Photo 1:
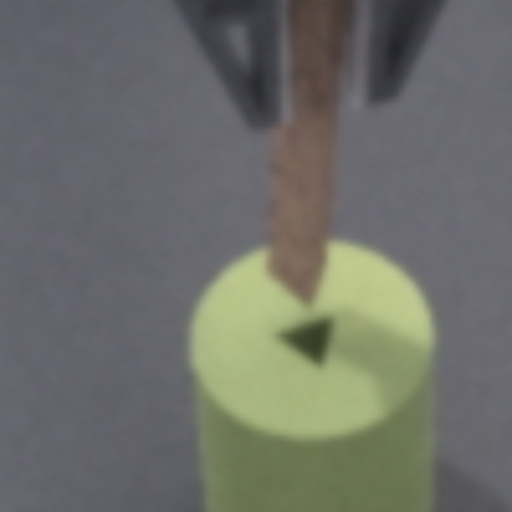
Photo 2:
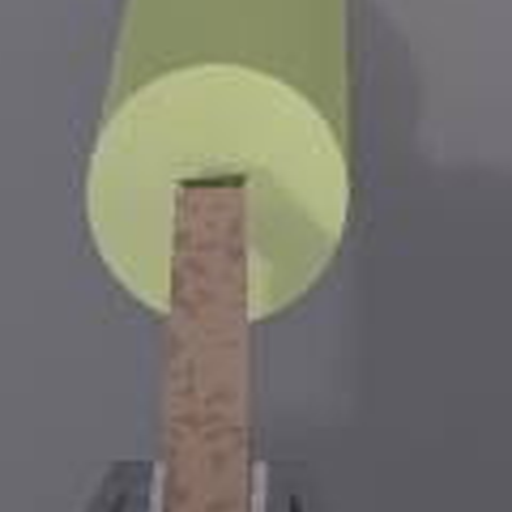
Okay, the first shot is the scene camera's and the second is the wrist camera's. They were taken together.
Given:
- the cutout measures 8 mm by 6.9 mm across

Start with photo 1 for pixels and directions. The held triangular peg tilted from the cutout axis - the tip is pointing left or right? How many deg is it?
left, 4°
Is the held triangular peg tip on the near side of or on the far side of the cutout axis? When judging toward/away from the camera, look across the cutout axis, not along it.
far side
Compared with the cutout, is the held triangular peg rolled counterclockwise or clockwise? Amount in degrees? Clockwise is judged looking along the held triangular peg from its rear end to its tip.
clockwise, 5°
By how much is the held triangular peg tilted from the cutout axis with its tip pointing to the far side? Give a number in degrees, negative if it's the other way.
-1
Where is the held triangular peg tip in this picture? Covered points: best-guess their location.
(301, 282)
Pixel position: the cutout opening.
(310, 339)
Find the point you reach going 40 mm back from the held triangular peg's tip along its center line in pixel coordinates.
(315, 61)
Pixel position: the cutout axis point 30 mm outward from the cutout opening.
(303, 185)
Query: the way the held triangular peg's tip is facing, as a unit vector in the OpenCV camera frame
[-0.03, 0.54, 0.84]
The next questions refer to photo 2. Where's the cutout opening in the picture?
(214, 197)
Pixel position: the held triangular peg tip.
(210, 208)
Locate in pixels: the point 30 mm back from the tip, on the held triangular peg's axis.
(204, 462)
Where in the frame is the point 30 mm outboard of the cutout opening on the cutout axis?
(187, 436)
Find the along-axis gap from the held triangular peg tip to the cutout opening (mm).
6.7 mm
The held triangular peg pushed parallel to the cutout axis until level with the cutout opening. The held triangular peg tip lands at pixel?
(215, 163)
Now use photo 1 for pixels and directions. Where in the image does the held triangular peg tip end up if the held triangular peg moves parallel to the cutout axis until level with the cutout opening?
(303, 315)
